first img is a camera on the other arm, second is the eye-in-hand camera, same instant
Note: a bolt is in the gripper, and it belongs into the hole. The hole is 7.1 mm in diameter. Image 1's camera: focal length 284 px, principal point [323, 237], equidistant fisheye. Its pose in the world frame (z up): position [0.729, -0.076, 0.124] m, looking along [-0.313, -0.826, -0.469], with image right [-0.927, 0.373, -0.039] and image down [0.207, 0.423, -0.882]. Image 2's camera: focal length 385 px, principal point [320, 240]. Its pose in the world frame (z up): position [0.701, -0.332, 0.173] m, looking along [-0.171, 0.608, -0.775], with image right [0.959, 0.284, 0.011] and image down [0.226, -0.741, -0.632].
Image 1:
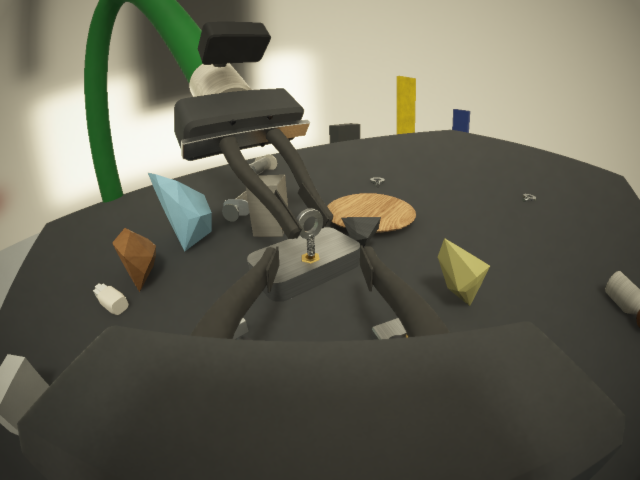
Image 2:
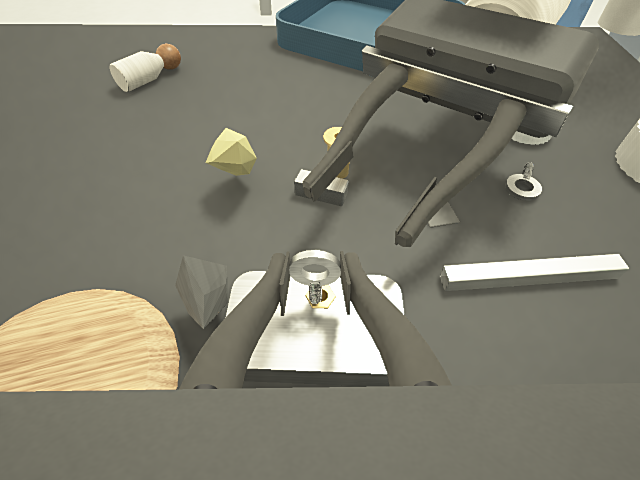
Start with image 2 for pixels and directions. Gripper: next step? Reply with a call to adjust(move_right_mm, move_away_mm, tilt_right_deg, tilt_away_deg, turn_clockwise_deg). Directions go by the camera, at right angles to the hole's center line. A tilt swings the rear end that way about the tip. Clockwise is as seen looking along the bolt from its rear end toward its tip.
adjust(2.4, 2.0, 0, 0, 0)
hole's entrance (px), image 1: [310, 256]
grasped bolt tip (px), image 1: [311, 254]
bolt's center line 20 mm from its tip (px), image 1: [309, 229]
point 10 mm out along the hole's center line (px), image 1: [309, 244]
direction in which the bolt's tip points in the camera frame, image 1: [0.03, 0.88, 0.47]
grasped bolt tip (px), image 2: [315, 298]
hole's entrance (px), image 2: [320, 295]
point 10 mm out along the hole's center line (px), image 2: [320, 283]
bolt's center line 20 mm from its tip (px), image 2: [315, 274]
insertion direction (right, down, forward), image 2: [-0.01, 0.63, 0.78]
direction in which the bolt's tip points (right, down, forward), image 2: [0.00, 0.63, 0.78]
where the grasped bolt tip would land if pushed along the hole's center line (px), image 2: [315, 299]
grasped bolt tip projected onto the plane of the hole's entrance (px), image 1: [311, 254]
